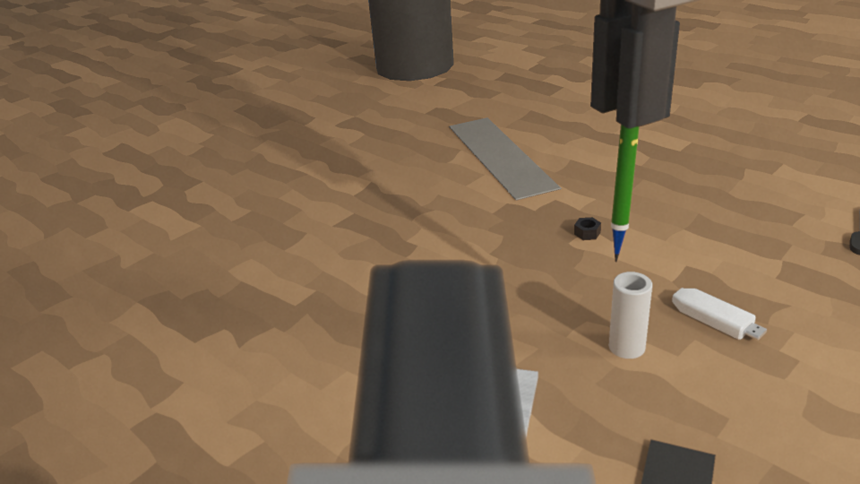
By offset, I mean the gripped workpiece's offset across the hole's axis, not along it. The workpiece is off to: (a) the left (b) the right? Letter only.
a

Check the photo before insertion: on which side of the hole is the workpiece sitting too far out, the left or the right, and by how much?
The left, 8 mm

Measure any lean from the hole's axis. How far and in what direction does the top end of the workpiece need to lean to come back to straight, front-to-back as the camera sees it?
7° toward the camera

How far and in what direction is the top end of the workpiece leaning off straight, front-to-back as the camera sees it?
7° away from the camera

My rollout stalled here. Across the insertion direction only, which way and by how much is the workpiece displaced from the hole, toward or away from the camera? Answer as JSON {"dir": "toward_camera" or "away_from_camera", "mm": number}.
{"dir": "away_from_camera", "mm": 5}

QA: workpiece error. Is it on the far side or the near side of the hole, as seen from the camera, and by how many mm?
Far side, 5 mm
